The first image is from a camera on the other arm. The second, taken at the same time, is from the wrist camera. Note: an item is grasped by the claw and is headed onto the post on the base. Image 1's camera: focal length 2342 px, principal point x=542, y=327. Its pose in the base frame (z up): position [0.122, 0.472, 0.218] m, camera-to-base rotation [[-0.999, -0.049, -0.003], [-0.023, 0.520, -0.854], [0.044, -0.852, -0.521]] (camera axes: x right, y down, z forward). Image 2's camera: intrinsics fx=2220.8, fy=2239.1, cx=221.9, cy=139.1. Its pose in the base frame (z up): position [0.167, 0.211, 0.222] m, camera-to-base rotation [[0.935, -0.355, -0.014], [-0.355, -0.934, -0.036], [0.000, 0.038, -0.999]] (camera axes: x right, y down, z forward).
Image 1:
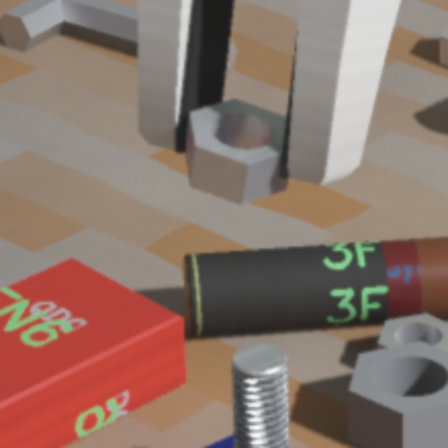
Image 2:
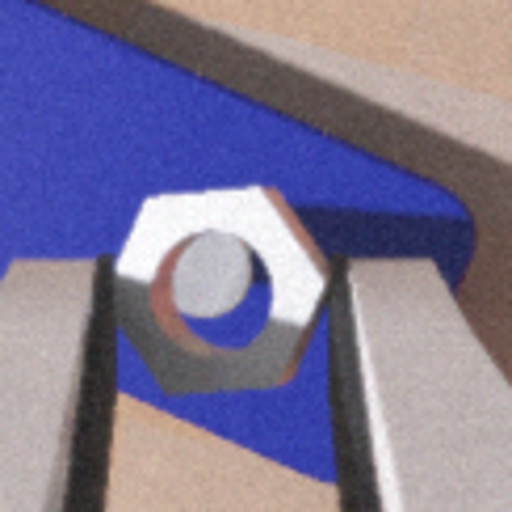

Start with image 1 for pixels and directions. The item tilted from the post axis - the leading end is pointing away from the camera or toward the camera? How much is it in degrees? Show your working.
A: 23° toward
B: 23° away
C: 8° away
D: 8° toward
Leading end at x=235, y=172
10 mm back along its center line: x=244, y=110
If it were straight, that would be at x=233, y=104
The difference has a component of 4.9 px toward the camera
At about 3.41 px/mm, that's 4.9 / 3.41 = 1.4 mm
Its tail end leans asin(1.4 / 10) = 8° that way, so its leading end points away from the camera
Final answer: C

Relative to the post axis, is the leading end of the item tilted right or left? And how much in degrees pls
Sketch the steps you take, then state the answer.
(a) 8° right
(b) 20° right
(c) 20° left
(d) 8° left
Leading end at x=235, y=172
10 mm back along its center line: x=244, y=110
If it were straight, that would be at x=233, y=104
The difference has a component of 11.2 px right
At about 7.73 px/mm, that's 11.2 / 7.73 = 1.4 mm
Its tail end leans asin(1.4 / 10) = 8° that way, so its leading end points left
Final answer: d

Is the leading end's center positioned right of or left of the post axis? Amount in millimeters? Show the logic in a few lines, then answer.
Leading end at x=235, y=172, post at x=259, y=357
Gap along the axis ≈ 29.3 mm
Pushed straight on, it lands at x=240, y=360
Its miss has a component of 19.2 px left
Scale that way ≈ 7.22 px/mm
Offset = 19.2 / 7.22 = 2.7 mm
Final answer: Left, 2.7 mm

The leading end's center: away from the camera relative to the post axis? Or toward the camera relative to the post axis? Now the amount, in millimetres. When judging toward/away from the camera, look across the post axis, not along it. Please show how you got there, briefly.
Leading end at x=235, y=172, post at x=259, y=357
Gap along the axis ≈ 29.3 mm
Pushed straight on, it lands at x=240, y=360
Its miss has a component of 1.8 px toward the camera
Scale that way ≈ 3.84 px/mm
Offset = 1.8 / 3.84 = 0.5 mm
Final answer: Toward, 0.5 mm
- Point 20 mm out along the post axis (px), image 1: x=256, y=232
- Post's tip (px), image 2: x=204, y=270
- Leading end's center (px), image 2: x=232, y=287
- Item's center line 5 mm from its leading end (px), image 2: x=217, y=291
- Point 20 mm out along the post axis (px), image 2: x=202, y=297
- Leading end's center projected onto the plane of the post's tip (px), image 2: x=230, y=249

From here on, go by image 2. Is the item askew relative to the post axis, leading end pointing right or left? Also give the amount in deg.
Right, 11°

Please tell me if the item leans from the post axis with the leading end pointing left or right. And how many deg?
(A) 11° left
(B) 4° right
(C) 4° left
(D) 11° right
D
